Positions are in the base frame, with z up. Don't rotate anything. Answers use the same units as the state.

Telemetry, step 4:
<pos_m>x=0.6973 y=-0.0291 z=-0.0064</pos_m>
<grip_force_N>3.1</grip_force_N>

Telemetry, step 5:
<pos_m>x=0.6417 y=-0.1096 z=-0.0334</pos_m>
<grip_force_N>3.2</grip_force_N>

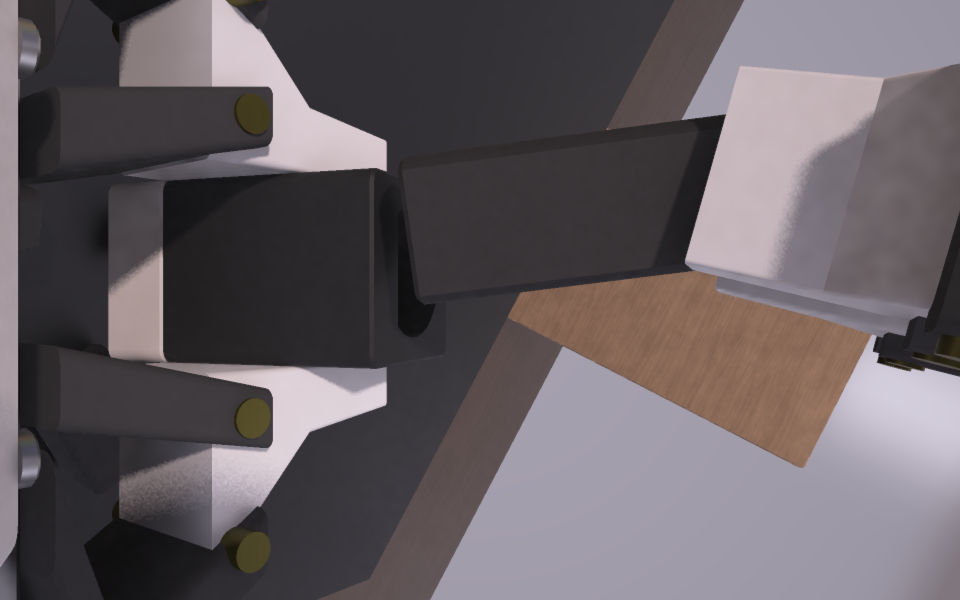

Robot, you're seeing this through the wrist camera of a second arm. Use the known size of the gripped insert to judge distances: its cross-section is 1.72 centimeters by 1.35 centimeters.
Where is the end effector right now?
x=0.6417 y=-0.1096 z=-0.0334

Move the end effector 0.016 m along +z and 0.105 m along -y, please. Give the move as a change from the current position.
x=0.0000 y=-0.1050 z=0.0160

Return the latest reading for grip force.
3.2 N

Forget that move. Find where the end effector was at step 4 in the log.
x=0.6973 y=-0.0291 z=-0.0064
